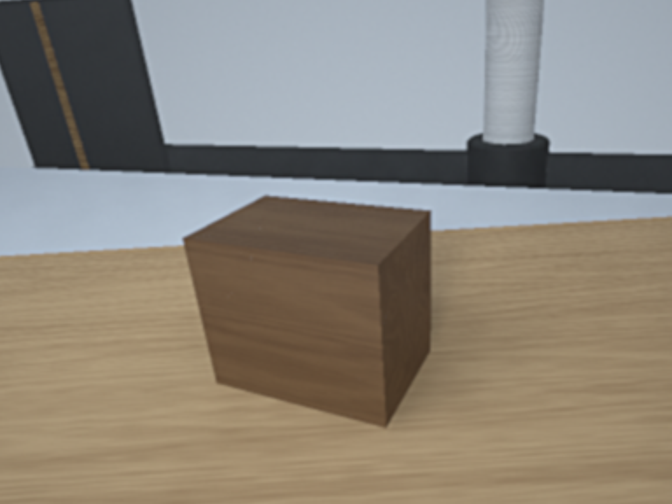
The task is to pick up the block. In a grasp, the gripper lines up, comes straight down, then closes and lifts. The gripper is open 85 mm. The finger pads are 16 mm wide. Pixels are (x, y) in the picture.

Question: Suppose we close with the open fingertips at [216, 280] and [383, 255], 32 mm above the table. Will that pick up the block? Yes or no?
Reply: No
